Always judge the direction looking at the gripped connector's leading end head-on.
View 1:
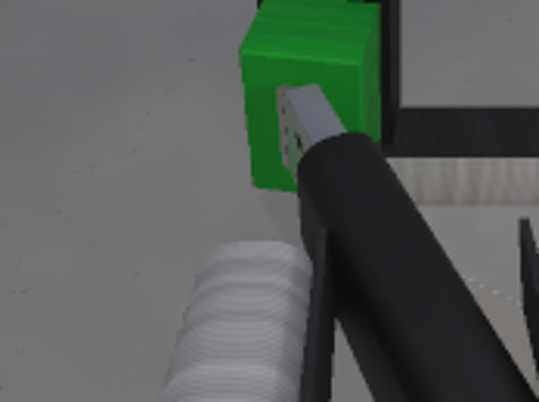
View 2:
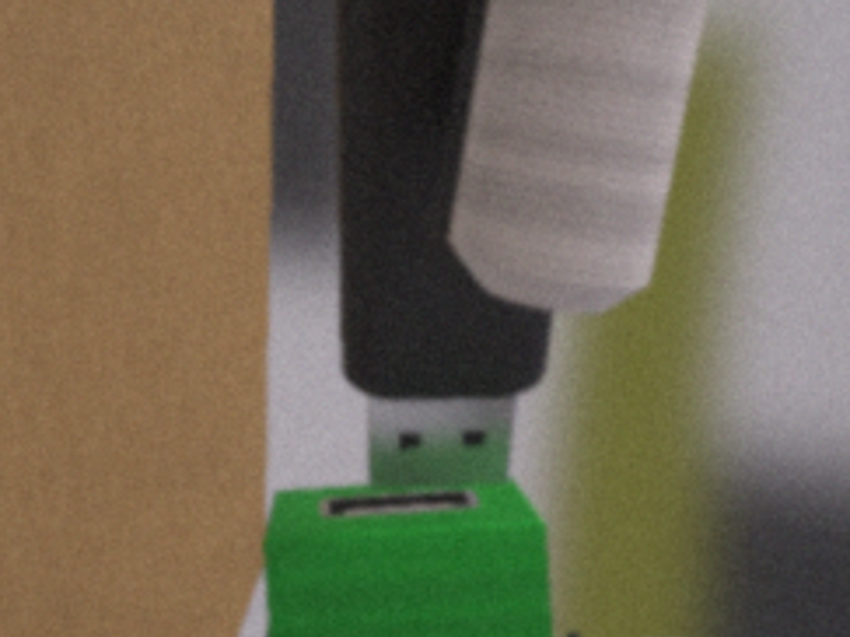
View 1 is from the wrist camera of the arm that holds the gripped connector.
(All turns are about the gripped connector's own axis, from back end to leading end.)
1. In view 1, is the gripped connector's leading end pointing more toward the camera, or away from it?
away
